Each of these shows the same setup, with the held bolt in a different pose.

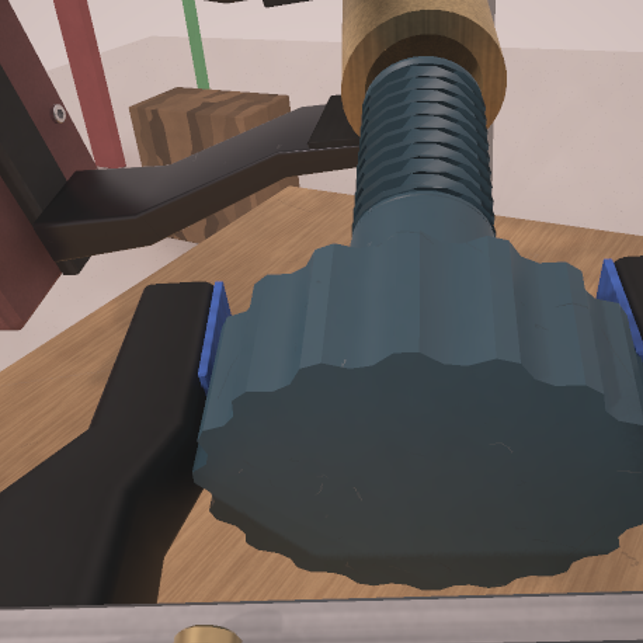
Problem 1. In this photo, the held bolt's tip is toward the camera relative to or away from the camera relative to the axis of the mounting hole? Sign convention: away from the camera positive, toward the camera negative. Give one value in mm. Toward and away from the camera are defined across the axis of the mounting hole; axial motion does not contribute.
-2.6

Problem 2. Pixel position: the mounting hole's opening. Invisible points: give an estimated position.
(423, 90)

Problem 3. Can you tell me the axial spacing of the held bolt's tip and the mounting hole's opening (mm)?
10.1 mm

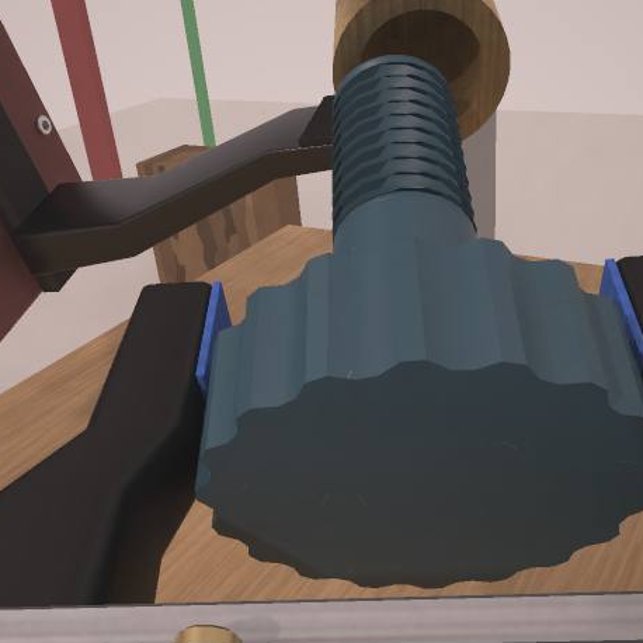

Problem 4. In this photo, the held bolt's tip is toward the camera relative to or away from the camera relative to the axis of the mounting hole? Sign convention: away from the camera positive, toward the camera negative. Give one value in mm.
3.4

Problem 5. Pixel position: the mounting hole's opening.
(420, 73)

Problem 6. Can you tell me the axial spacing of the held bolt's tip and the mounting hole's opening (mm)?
3.1 mm
